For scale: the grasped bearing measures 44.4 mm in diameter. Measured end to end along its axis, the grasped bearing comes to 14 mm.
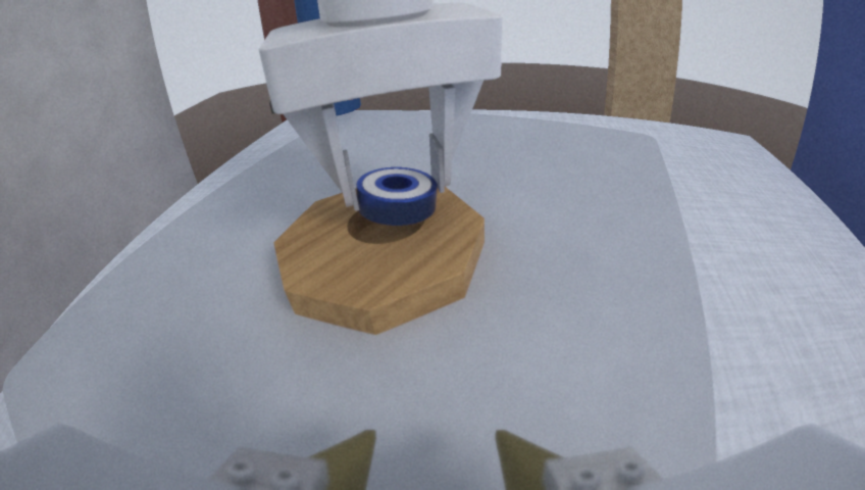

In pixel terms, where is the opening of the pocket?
(386, 220)

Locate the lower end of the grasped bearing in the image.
(396, 204)

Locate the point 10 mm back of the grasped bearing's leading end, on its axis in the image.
(396, 188)

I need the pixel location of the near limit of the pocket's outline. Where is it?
(389, 242)

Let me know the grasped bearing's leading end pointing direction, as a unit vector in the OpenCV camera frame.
[-0.06, 0.83, 0.56]

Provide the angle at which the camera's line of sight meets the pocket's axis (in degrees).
58 deg

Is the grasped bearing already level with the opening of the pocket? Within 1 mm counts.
no

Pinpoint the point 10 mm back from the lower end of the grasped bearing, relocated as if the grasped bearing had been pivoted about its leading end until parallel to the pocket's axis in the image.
(394, 189)

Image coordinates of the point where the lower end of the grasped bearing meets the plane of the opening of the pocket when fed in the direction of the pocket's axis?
(398, 216)

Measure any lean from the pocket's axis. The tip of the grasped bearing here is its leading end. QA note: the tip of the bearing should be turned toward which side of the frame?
Right

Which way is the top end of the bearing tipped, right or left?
It's tipped right.

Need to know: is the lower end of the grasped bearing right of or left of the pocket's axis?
right

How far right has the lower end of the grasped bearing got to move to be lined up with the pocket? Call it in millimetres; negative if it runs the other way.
-7.4

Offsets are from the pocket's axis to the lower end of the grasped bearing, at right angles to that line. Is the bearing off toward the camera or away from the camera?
away from the camera

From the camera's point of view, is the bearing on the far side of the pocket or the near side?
The far side
